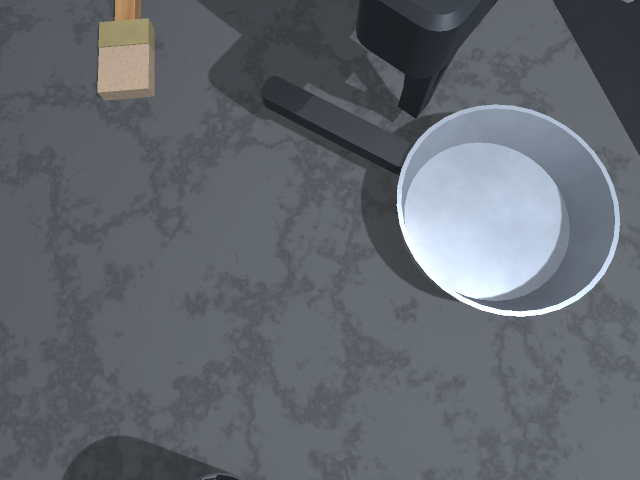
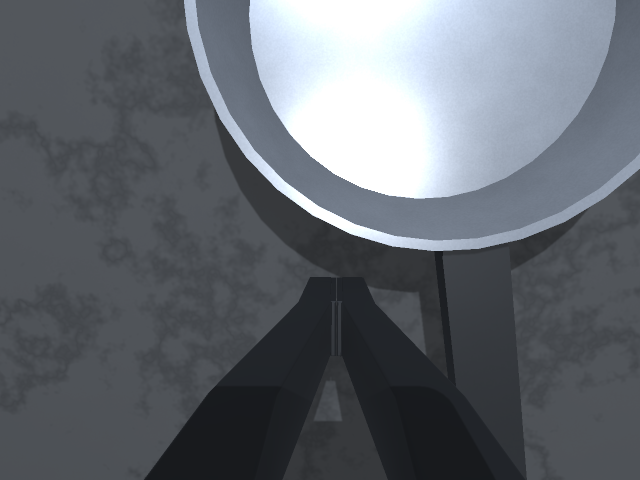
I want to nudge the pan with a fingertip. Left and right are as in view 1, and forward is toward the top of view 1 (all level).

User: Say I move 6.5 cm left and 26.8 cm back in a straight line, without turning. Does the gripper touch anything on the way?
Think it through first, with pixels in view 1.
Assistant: Path of the gripper's tip: (413, 104) to (337, 468)
Height above the table: 2.6 cm to 2.6 cm
After 2.8 cm, a finger hits the pan at (410, 143).
Answer: Yes.
